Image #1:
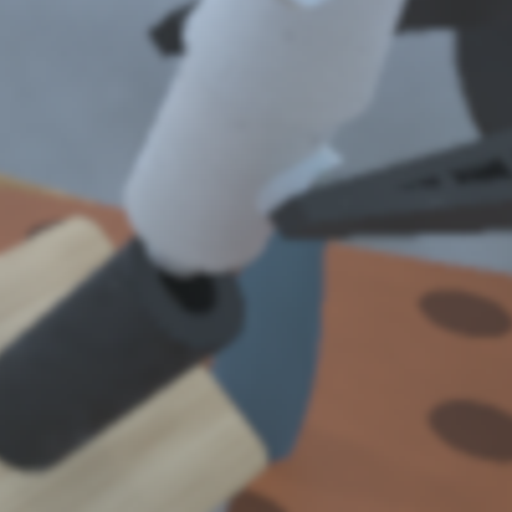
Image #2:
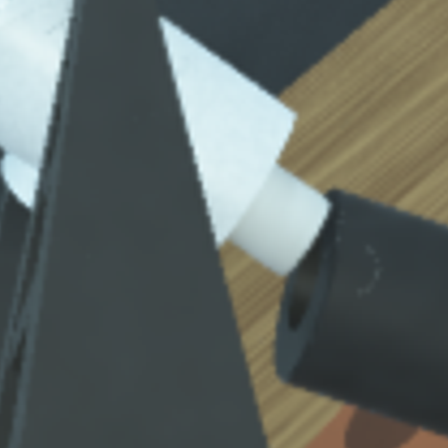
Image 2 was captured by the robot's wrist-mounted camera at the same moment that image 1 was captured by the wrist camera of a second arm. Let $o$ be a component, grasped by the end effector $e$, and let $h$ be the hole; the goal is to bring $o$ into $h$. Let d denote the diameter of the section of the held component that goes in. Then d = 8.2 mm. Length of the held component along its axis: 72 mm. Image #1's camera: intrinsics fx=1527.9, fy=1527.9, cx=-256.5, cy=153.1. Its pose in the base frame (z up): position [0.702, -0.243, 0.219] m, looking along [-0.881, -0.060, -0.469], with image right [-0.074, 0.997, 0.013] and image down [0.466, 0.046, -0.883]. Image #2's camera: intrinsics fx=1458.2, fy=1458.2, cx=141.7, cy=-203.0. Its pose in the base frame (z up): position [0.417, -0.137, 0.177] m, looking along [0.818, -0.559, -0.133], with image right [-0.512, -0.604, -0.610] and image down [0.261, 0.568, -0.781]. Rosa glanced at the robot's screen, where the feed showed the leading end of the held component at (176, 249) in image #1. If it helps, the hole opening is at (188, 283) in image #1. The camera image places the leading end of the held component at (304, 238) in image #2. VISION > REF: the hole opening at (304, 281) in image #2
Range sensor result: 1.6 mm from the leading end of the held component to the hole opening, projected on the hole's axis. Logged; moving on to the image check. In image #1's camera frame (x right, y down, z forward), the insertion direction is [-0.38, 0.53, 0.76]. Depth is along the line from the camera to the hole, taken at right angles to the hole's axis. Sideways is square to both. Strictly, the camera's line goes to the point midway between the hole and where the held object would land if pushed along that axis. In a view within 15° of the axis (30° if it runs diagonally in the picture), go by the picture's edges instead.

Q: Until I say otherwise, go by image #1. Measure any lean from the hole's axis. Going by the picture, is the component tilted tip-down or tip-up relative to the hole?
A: tip-down

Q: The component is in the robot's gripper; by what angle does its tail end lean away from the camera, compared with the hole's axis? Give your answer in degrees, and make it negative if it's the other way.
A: -7

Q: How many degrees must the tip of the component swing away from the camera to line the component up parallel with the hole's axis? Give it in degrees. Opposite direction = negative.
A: -7

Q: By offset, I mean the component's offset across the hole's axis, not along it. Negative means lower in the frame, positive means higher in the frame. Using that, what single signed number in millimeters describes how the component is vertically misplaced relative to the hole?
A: +4.3 mm

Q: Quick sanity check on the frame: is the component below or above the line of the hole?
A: Above
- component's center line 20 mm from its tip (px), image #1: (231, 145)
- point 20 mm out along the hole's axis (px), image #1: (290, 204)
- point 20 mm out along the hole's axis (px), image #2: (102, 214)
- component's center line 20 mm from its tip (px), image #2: (127, 113)
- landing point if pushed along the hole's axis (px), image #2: (321, 243)
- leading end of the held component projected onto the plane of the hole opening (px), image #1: (168, 255)
